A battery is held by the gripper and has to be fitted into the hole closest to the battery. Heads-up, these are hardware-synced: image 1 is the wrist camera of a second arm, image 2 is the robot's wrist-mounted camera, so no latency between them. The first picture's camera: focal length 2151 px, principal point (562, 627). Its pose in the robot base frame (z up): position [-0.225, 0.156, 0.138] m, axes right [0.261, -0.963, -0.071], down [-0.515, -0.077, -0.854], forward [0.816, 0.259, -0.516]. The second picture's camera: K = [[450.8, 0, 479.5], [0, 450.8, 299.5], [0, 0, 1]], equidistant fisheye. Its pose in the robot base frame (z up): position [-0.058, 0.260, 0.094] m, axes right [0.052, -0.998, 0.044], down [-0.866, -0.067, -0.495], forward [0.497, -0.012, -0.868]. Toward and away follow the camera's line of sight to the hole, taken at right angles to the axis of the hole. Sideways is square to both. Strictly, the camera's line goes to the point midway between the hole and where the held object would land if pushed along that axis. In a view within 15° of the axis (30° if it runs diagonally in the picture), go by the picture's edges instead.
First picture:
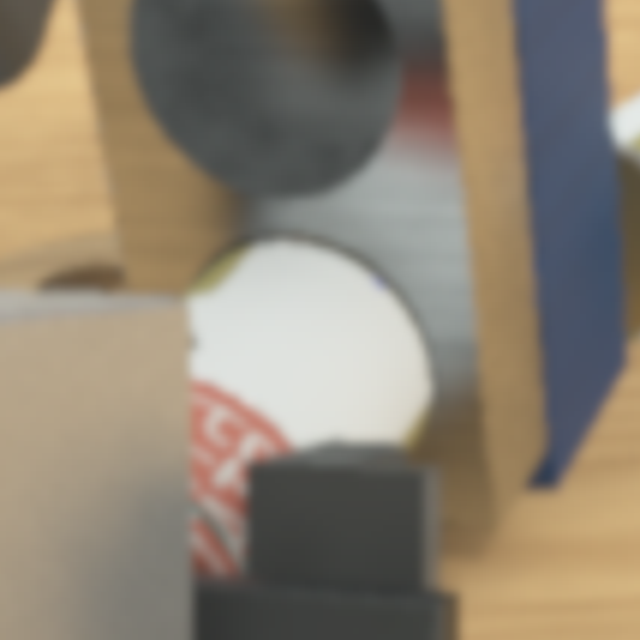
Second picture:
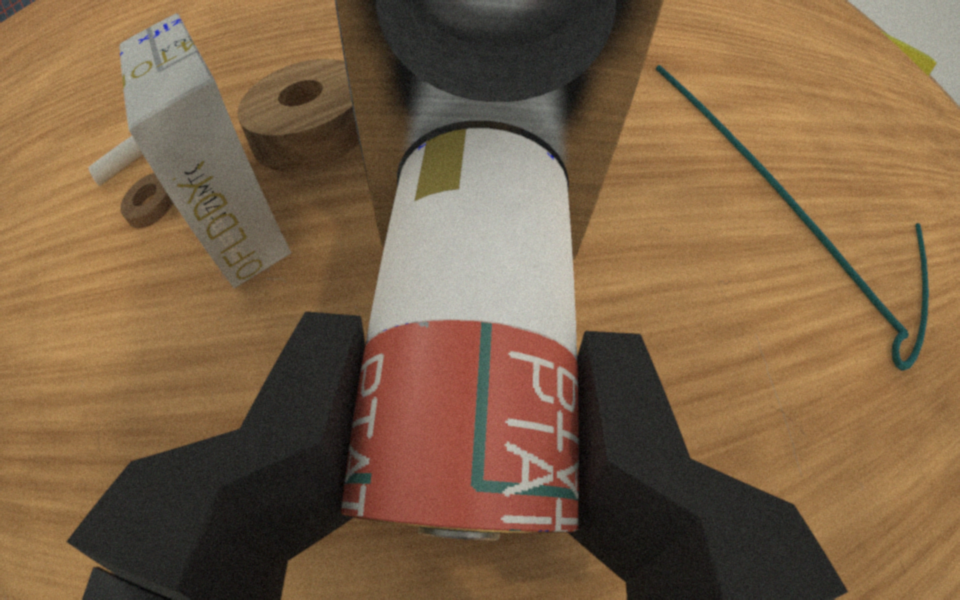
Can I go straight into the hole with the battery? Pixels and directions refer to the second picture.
Yes. It's lined up and straight, so guide it straight in.
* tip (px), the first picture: (305, 365)
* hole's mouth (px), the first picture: (305, 361)
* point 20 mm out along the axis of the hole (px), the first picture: (244, 431)
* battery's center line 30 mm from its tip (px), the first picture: (211, 479)
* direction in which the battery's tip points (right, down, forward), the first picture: [0.27, -0.53, 0.81]
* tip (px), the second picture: (483, 191)
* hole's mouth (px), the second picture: (482, 188)
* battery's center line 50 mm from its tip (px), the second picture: (464, 454)
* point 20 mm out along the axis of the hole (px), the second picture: (476, 273)
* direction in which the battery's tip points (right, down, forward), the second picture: [0.06, -0.87, 0.48]
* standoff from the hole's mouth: 0.000 m
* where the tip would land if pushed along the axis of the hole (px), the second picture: (483, 189)
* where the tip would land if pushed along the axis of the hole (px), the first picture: (307, 364)
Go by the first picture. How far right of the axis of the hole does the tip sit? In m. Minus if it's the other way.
0.000
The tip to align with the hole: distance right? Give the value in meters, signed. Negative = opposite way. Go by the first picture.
0.000
